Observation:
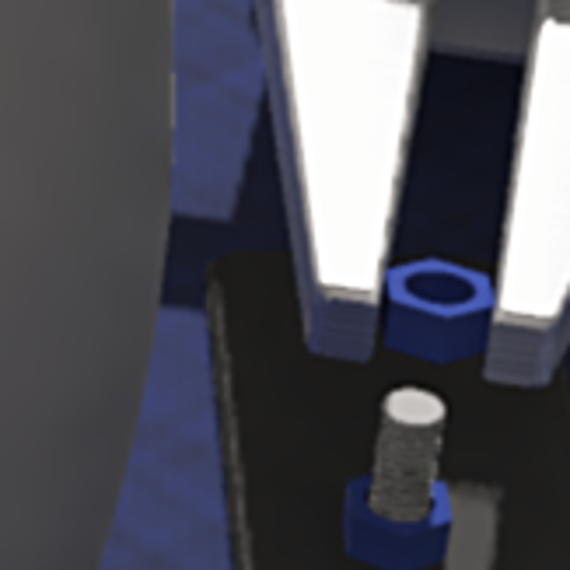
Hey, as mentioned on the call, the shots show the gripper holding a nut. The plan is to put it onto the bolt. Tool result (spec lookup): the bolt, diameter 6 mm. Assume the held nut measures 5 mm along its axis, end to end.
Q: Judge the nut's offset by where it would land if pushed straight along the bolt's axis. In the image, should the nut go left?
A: Yes

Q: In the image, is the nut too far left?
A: No

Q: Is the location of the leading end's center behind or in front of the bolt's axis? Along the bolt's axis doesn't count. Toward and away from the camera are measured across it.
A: In front

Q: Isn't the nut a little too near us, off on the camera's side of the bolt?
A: Yes
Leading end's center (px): (432, 336)
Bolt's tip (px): (414, 406)
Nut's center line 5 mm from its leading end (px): (439, 288)
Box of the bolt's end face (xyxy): [383, 389, 444, 424]
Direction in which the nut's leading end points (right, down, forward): [-0.09, 0.85, 0.52]
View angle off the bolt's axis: 55°
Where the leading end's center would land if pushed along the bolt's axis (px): (418, 428)
